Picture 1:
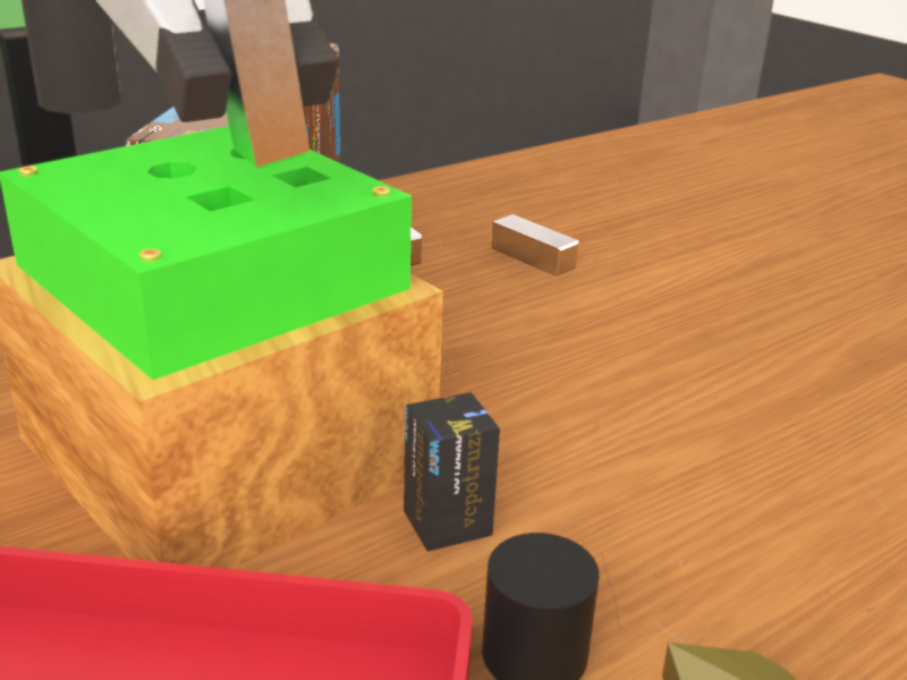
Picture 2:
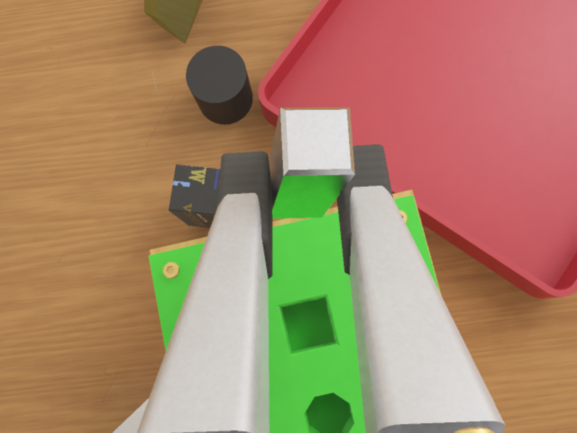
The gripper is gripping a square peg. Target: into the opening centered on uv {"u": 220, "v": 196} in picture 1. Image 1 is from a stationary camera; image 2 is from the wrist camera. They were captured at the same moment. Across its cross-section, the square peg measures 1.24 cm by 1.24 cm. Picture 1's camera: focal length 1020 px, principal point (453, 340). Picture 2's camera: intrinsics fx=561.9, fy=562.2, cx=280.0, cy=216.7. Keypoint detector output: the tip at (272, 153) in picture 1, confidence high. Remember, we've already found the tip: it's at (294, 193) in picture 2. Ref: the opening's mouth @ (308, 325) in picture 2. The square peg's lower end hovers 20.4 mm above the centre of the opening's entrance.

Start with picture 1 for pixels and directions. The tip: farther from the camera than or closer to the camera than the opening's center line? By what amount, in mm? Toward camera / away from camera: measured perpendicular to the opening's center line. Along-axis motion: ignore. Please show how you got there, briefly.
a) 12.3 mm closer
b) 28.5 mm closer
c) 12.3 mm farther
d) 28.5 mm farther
Tip at (272, 153), opening at (220, 196)
Gap along the axis ≈ 20.4 mm
Pushed straight in, it lands at (276, 240)
Its miss has a component of 46.1 px closer to the camera
Scale that way ≈ 1.62 px/mm
Offset = 46.1 / 1.62 = 28.5 mm
So: b

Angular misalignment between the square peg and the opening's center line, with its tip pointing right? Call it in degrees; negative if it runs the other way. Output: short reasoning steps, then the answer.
Tip at (272, 153)
30 mm back along its center line: (246, 13)
If it were straight, that would be at (264, 9)
The difference has a component of 18.6 px left
At about 5.09 px/mm, that's 18.6 / 5.09 = 3.7 mm
Its back end leans asin(3.7 / 30) = 7° that way, so its tip points right
So: 7

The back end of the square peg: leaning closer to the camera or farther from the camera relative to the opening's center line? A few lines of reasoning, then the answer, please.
If it were straight, the square peg would be seen about 71° from end-on
It's seen about 67° from end-on
Its back end leans 71 - 67 = 4° closer to the camera, so its tip points farther from the camera
So: Closer

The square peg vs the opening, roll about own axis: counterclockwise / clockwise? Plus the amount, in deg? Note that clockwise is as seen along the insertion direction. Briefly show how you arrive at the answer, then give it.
Across its tip, its midline runs from (249, 160) to (294, 146)
Matched to the opening, that would run from (251, 161) to (292, 145)
So it's rolled about 10° clockwise
So: 10 deg clockwise
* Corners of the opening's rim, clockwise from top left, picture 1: (184, 195), (229, 184), (256, 198), (210, 210)
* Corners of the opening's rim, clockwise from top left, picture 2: (279, 306), (325, 296), (337, 343), (289, 354)
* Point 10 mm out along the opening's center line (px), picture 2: (307, 325)
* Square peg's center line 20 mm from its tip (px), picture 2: (304, 169)
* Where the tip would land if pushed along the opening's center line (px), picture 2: (296, 209)
